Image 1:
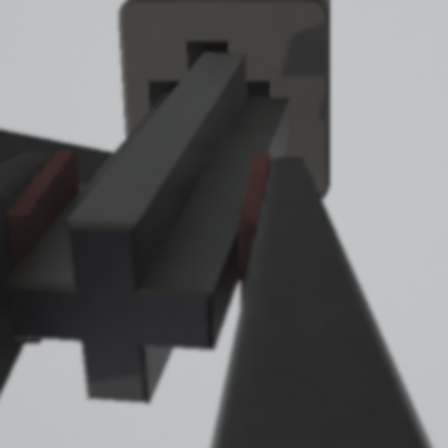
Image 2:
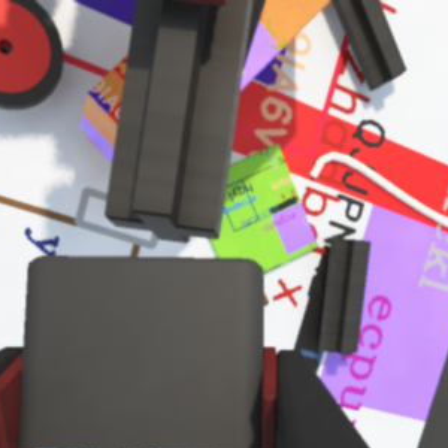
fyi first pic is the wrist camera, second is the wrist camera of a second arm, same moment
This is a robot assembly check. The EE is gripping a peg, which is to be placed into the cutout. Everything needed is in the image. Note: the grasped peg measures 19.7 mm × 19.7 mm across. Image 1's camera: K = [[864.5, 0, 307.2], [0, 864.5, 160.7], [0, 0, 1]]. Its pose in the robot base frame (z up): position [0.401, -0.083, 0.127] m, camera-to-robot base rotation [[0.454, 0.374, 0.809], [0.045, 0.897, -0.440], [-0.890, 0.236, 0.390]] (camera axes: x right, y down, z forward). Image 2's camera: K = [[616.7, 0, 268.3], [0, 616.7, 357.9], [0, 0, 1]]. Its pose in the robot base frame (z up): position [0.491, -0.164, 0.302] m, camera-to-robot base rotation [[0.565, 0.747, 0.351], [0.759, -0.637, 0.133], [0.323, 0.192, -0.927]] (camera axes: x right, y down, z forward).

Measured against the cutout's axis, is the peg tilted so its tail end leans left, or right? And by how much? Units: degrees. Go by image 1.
left, 4°
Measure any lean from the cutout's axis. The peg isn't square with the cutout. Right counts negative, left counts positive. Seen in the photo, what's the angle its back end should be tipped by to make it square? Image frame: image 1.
-4°
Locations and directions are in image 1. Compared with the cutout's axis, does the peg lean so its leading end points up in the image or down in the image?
up
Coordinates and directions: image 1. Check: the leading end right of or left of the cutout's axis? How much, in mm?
right, 4.2 mm
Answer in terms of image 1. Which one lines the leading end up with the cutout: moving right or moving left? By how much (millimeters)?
left, 4.2 mm
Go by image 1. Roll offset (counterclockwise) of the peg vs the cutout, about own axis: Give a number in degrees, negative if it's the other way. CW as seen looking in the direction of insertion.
-1
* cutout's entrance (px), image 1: [209, 101]
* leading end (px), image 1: [227, 113]
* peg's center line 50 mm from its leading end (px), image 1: [135, 272]
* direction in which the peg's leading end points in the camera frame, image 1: [0.10, -0.38, 0.92]
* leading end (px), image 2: [163, 229]
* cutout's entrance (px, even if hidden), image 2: [156, 278]
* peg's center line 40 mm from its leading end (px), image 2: [194, 12]
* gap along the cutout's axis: 10.0 mm
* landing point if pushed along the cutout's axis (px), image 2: [161, 284]
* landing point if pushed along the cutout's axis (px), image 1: [234, 101]
